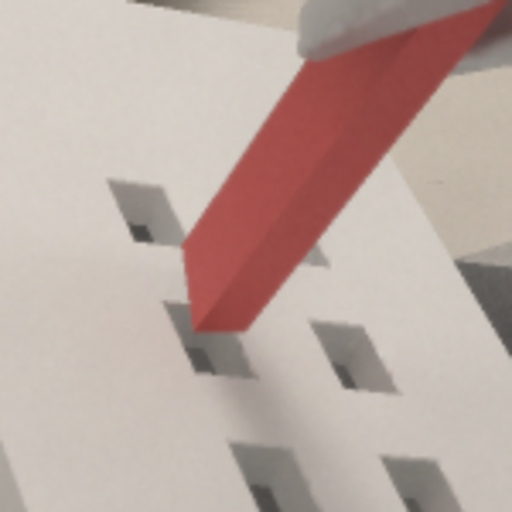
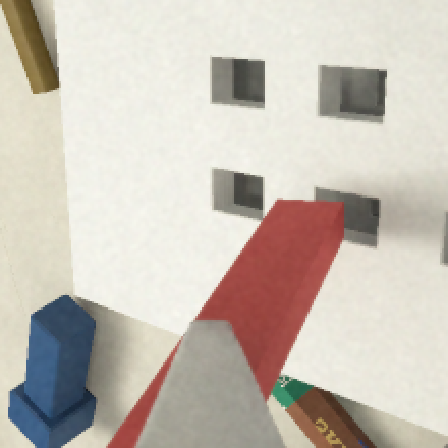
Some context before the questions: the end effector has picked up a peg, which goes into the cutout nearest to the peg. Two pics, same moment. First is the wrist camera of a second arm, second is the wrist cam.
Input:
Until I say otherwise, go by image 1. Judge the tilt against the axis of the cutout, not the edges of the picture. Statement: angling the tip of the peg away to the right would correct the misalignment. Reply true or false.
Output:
true
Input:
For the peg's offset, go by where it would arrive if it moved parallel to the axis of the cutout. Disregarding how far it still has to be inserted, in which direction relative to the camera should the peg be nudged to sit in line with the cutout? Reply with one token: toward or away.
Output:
toward
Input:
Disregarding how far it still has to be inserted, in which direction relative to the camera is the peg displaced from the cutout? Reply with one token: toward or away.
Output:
away
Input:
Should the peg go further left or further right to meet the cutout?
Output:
right
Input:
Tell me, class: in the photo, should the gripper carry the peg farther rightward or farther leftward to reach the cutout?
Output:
It should carry it farther rightward.
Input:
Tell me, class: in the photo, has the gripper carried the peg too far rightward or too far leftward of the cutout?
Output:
It has carried it too far leftward.
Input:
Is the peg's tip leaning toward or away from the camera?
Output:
It's leaning away from the camera.
